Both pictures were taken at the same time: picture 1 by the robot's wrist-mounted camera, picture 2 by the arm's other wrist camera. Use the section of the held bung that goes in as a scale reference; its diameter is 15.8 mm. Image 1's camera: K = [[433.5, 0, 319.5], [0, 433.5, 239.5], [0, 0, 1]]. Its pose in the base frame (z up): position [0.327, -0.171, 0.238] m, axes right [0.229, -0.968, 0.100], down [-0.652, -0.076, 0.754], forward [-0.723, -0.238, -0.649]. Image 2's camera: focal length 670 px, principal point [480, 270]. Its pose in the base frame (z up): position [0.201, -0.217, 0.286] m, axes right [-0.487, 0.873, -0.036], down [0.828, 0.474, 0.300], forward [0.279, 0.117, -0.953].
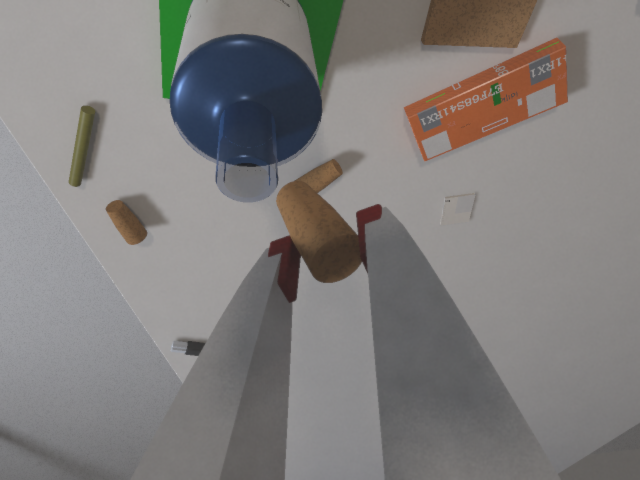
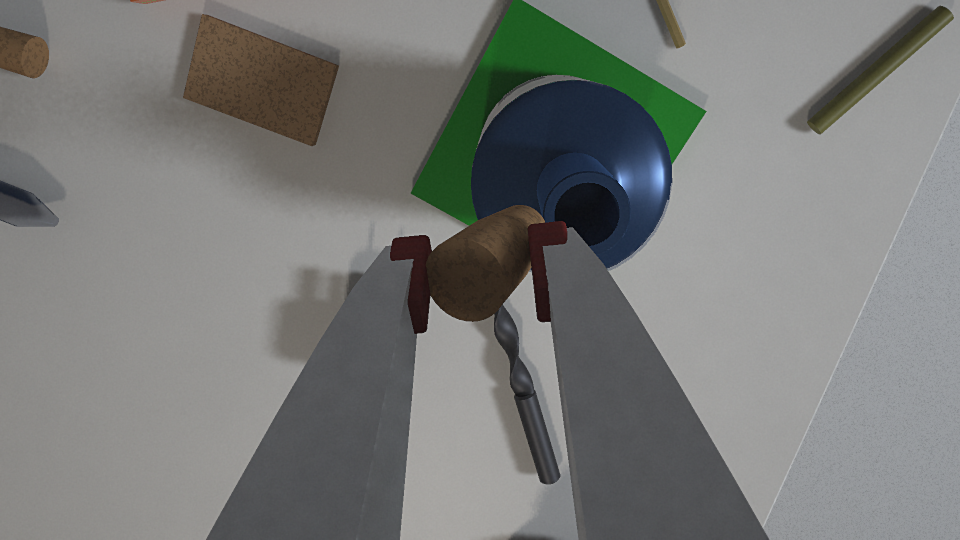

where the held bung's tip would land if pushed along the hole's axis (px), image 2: [520, 215]
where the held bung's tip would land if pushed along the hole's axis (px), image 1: [291, 167]
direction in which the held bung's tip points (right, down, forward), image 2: [0.38, -0.34, 0.86]

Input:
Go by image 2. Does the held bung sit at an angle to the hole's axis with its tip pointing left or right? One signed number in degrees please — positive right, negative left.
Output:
20

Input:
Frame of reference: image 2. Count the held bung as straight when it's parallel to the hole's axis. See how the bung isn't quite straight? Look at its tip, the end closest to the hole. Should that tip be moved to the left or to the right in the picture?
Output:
Left
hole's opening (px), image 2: [586, 214]
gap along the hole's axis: 15 mm
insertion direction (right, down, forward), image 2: [0.04, -0.30, 0.95]

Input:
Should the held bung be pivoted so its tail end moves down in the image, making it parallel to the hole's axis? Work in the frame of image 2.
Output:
no

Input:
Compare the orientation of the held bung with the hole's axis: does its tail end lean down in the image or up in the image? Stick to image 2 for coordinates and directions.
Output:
down
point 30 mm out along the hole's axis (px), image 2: [603, 246]
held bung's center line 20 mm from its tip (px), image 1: [319, 232]
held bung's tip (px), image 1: [294, 197]
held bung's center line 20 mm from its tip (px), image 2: [490, 258]
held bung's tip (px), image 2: [521, 230]
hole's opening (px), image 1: [247, 180]
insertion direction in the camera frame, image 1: [-0.10, -0.75, 0.65]

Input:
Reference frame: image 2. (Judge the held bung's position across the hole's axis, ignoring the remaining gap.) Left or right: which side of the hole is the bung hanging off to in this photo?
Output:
left

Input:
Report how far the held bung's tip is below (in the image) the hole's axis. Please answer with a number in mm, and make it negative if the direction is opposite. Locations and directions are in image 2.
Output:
0
